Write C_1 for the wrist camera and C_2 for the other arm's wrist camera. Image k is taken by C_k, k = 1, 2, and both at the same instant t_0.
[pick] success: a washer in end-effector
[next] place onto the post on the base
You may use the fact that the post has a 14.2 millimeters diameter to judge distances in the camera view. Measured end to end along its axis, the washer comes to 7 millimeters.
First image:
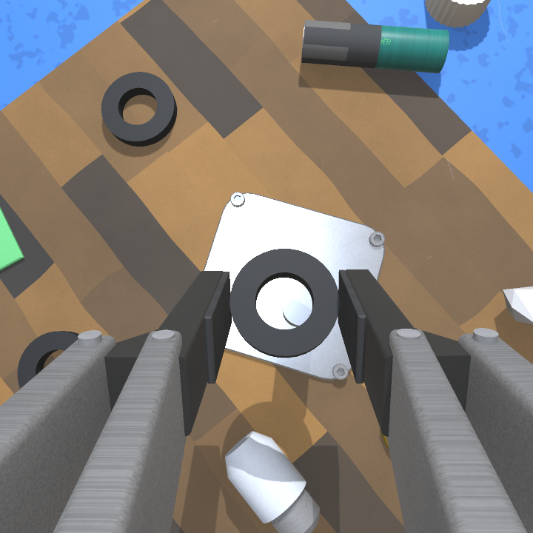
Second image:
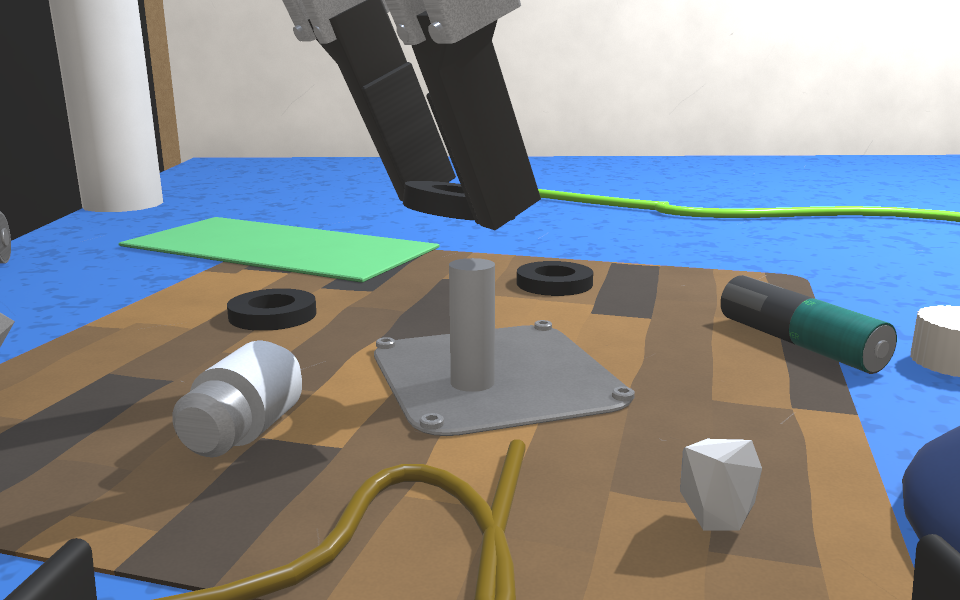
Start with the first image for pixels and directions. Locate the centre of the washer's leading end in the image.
(284, 304)

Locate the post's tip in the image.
(301, 306)

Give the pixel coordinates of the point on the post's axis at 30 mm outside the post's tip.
(305, 300)

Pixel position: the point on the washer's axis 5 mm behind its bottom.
(284, 301)

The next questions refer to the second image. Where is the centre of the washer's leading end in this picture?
(459, 211)

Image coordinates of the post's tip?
(472, 264)

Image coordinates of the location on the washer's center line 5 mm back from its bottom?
(461, 194)

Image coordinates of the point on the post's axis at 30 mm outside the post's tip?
(471, 166)

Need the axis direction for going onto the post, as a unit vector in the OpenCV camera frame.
[0.00, 0.95, 0.31]

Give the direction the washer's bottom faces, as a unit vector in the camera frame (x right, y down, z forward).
[-0.13, 0.96, 0.24]

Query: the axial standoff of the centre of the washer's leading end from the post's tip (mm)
15.6 mm

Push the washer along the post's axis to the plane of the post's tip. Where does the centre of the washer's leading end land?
(459, 260)

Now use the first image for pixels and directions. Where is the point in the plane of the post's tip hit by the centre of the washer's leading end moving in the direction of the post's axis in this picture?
(284, 307)

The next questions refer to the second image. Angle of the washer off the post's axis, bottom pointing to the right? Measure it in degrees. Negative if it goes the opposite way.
-7

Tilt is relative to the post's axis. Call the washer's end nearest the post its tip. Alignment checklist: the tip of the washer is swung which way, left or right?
left

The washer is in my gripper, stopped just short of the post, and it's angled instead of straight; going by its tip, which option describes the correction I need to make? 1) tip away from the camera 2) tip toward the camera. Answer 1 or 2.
1

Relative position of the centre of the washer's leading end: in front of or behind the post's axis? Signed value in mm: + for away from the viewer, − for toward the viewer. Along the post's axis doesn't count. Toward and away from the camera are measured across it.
5.0

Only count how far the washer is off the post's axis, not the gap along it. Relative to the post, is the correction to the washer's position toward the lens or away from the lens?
Toward the lens

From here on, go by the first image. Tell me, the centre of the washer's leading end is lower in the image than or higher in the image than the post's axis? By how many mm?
Lower, 0.4 mm

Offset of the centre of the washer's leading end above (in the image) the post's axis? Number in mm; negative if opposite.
-0.4
